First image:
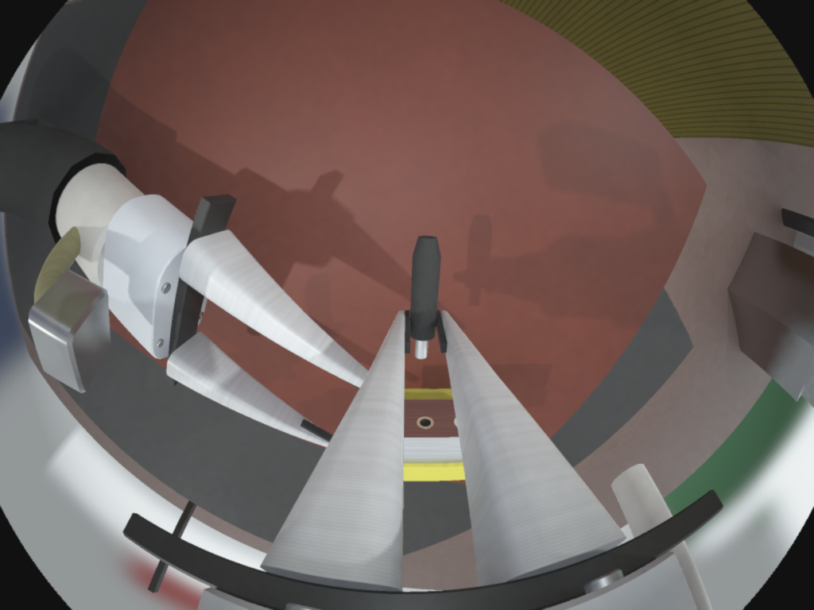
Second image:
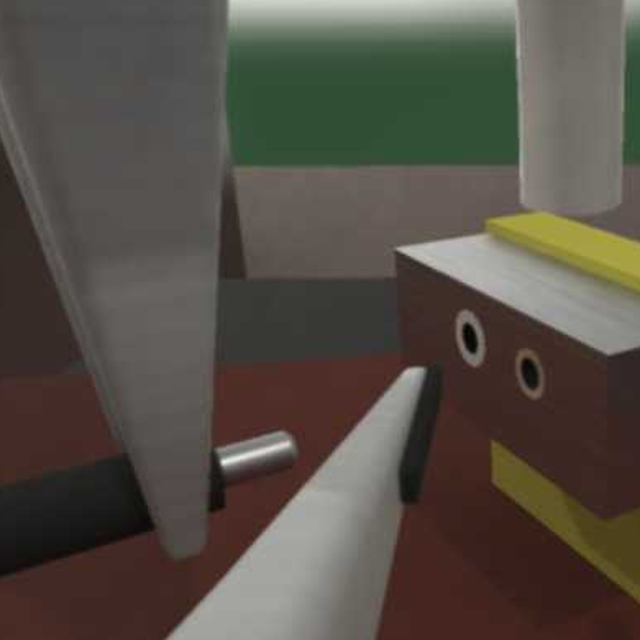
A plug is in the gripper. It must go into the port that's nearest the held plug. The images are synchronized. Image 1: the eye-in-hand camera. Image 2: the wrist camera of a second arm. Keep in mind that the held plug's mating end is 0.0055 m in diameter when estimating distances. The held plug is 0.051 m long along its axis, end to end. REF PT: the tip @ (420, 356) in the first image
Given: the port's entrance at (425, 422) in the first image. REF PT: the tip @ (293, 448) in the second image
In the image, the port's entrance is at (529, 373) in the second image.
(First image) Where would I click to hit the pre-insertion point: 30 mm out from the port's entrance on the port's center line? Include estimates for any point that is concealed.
(428, 378)

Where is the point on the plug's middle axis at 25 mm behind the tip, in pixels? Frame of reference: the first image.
(424, 303)

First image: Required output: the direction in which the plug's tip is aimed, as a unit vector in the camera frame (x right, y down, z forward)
[-0.03, 0.93, 0.38]

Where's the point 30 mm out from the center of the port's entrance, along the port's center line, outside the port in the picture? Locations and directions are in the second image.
(364, 417)

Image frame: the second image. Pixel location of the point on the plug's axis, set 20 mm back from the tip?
(142, 490)

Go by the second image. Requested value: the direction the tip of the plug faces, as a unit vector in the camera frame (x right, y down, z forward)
[0.84, -0.22, 0.49]

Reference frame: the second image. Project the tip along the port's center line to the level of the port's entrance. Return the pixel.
(542, 380)

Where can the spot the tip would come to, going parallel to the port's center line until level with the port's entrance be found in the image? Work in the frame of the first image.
(417, 422)

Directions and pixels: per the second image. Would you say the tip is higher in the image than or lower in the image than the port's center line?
Lower

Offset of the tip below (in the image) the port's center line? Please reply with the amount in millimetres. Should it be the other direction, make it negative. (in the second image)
+1.7

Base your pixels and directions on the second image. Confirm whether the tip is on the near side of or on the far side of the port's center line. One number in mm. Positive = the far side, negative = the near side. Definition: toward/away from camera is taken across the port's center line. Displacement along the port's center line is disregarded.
-3.5

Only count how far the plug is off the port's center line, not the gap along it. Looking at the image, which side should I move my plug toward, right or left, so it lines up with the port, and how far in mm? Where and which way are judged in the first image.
Right, 3.8 mm

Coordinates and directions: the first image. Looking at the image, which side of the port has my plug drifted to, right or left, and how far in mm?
Left, 3.8 mm
